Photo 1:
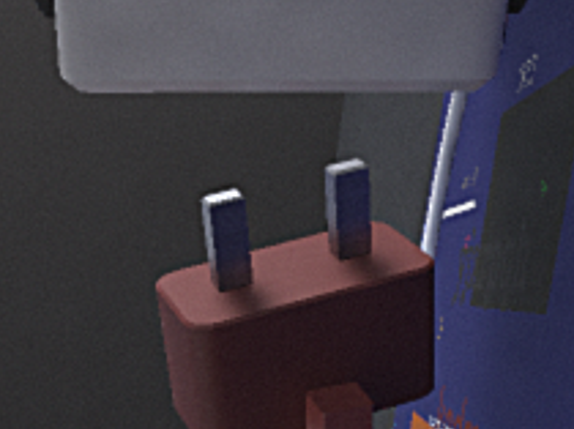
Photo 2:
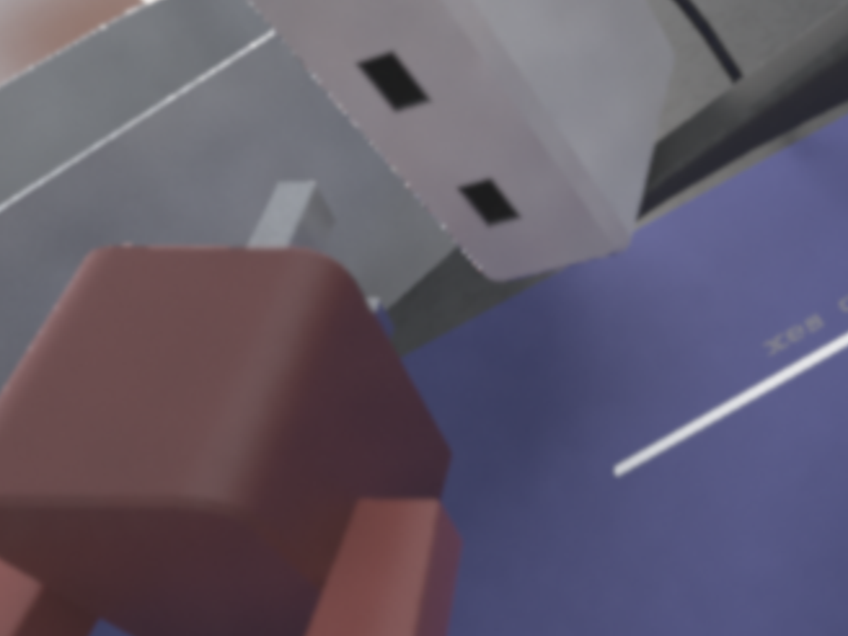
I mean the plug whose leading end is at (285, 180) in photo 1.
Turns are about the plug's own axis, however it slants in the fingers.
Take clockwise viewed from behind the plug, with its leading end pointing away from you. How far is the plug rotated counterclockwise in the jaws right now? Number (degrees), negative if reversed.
-2
